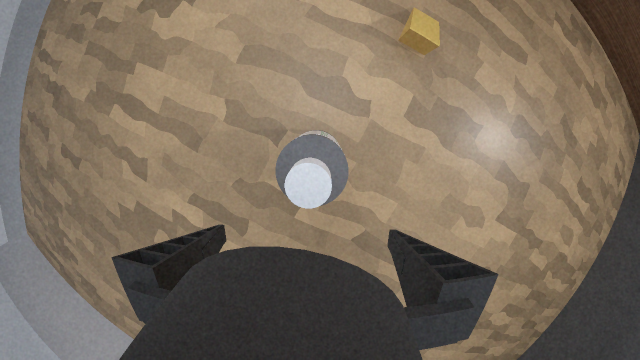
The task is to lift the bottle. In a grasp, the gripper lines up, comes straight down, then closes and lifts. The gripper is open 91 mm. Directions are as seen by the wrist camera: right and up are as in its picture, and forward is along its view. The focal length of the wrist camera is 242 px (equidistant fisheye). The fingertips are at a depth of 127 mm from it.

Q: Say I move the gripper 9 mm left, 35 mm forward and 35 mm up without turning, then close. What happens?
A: It's held firmly, and lifts cleanly.
